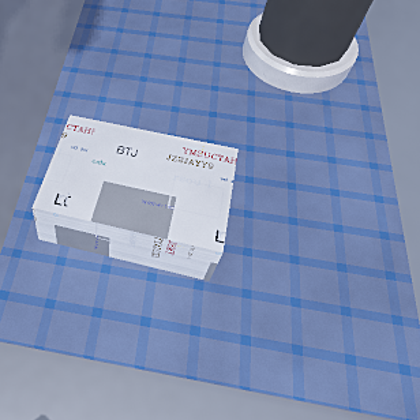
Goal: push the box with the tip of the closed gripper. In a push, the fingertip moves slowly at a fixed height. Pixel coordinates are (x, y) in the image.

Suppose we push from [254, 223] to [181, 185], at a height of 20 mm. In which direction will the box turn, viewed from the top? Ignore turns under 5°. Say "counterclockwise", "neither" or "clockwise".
counterclockwise
